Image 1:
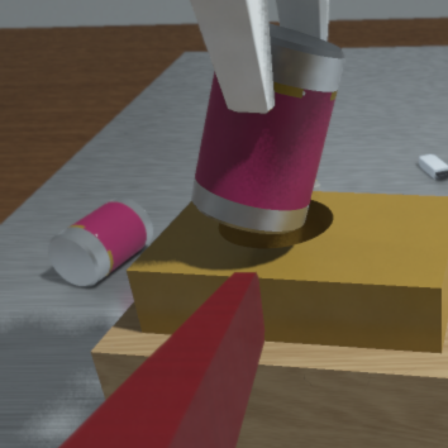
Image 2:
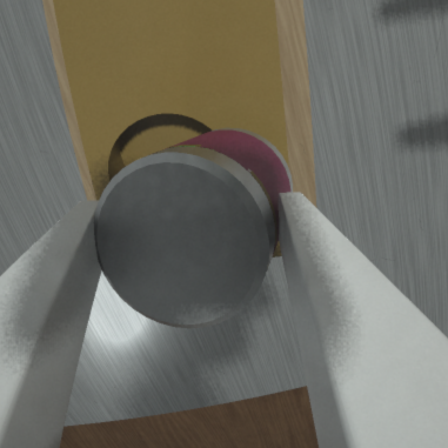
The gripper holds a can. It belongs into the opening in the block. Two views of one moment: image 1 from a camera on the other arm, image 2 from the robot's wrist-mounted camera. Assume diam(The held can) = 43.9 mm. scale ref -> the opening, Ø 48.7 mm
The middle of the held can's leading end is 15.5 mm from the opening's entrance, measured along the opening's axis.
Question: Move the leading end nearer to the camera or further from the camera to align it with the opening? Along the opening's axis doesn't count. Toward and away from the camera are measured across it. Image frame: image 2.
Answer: Further
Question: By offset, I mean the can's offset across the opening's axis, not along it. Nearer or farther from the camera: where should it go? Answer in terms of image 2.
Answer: farther
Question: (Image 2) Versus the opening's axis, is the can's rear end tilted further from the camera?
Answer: No
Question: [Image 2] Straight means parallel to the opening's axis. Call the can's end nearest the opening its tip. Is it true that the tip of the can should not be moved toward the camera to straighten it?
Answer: No
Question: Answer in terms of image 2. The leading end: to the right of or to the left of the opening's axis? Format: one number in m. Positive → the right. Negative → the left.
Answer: 0.0239
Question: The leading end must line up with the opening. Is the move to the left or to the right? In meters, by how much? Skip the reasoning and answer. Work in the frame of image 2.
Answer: Left, 0.0239 m
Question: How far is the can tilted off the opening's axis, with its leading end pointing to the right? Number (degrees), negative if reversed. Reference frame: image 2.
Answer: 14.3
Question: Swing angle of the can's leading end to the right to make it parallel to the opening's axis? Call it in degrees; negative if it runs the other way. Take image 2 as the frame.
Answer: -14.3
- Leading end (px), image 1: (248, 212)
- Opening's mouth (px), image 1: (276, 221)
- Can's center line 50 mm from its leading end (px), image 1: (275, 86)
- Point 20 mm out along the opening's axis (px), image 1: (270, 177)
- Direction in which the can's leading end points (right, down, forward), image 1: [-0.28, 0.89, 0.36]
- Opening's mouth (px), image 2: (169, 173)
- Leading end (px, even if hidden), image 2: (232, 188)
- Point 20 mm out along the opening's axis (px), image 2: (164, 197)
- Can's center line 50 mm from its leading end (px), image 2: (195, 225)
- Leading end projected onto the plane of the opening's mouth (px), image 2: (231, 170)
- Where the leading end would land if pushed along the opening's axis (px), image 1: (253, 247)
